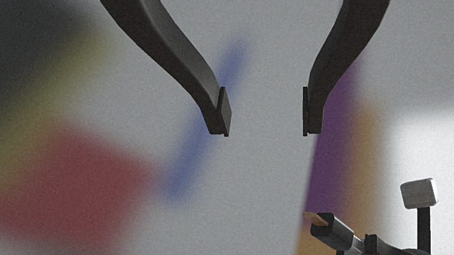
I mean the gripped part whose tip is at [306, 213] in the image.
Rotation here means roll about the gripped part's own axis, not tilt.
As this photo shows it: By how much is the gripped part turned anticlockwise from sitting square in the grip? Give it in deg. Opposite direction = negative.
-8
